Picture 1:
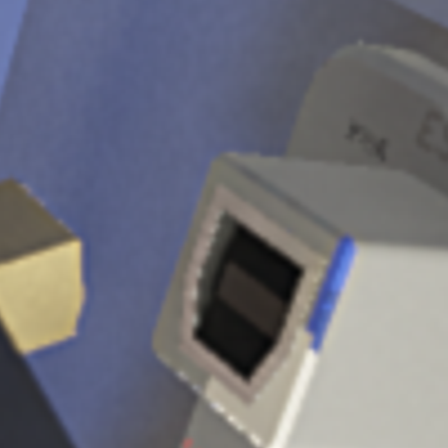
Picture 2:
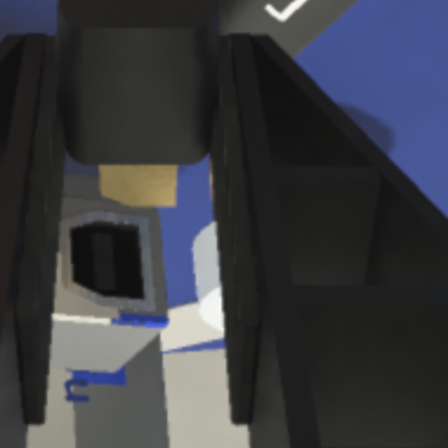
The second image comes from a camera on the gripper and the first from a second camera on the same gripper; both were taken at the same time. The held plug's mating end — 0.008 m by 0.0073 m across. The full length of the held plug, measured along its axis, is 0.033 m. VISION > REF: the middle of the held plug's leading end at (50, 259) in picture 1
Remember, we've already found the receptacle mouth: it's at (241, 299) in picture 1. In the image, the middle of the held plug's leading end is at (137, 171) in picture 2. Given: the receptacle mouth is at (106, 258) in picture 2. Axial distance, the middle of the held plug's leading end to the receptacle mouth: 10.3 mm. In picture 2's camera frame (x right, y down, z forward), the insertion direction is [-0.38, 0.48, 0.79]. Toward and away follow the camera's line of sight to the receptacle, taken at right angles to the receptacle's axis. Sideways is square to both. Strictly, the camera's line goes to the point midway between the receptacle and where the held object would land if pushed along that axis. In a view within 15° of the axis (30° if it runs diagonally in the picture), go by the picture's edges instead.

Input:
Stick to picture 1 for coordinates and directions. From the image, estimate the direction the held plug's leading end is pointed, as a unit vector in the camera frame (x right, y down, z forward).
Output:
[0.92, -0.31, 0.25]
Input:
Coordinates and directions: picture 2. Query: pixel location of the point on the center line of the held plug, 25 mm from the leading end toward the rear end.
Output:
(137, 28)
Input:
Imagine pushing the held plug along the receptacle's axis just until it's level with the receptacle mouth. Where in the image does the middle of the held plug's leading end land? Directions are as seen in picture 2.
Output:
(101, 215)
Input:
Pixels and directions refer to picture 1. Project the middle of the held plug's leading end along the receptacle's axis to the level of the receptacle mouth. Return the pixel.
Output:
(194, 269)
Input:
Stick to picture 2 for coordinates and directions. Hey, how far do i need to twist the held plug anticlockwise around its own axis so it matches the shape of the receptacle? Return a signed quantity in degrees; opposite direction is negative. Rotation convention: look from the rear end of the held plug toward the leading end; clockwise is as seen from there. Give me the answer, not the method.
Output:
4
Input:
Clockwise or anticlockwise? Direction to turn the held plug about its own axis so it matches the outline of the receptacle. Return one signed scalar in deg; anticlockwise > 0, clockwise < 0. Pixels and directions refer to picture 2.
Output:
4
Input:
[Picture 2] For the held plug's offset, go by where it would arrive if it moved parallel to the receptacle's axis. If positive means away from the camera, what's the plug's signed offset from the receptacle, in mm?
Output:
+3.6 mm
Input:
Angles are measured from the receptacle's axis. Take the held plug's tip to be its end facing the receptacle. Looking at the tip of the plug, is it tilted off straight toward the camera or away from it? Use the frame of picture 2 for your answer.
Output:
Away
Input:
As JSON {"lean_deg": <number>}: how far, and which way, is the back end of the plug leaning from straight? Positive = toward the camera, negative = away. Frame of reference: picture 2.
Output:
{"lean_deg": 15}
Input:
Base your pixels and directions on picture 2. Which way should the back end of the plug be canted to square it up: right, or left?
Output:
It should be canted right.
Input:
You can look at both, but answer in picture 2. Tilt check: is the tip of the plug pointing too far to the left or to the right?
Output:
right
